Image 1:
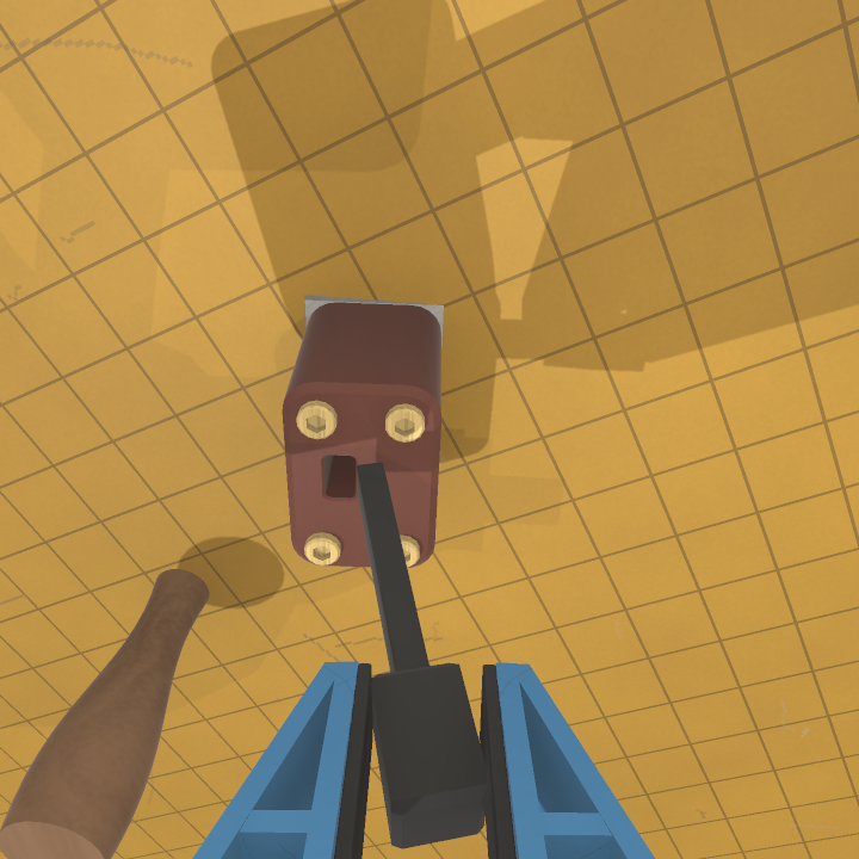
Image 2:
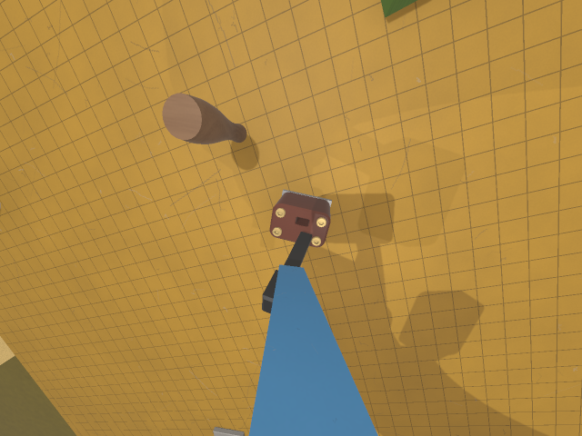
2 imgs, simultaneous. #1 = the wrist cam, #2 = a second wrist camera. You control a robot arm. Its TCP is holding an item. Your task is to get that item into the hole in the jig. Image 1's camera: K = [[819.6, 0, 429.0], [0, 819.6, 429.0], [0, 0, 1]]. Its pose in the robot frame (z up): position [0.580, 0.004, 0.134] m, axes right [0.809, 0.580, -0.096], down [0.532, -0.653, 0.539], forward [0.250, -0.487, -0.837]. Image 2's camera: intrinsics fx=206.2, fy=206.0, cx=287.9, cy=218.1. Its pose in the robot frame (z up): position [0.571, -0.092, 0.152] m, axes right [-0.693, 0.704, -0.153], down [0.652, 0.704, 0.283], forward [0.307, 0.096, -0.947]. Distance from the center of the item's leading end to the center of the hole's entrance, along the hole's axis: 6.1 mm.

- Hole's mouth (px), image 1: (340, 478)
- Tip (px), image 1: (370, 481)
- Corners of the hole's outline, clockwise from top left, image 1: (323, 456), (355, 457), (356, 499), (325, 498)
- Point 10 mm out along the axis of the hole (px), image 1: (333, 518)
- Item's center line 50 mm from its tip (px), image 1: (439, 815)
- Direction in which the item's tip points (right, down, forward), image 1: [-0.20, -0.65, 0.74]
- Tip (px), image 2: (306, 235)
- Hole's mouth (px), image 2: (302, 222)
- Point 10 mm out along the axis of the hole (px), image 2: (300, 228)
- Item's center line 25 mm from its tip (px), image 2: (293, 264)
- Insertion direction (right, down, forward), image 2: [0.17, -0.36, 0.92]
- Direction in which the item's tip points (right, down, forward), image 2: [0.33, -0.51, 0.79]
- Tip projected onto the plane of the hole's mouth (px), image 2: (307, 231)
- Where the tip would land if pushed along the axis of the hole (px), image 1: (373, 457)
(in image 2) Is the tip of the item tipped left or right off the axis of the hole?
Right
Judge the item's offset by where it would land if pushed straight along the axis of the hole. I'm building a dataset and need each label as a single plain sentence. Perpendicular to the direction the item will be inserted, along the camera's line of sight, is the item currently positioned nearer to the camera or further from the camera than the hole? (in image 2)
It is positioned further from the camera.
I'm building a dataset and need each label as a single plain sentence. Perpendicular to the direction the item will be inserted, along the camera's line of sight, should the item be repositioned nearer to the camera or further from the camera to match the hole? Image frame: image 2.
It should be repositioned nearer to the camera.
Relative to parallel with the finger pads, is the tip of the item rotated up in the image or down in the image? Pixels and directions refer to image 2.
Up
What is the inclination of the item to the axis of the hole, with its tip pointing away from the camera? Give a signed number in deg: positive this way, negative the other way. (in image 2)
-12.3
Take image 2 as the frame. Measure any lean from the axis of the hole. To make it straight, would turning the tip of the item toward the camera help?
No
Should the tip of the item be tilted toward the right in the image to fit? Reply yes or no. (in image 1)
yes
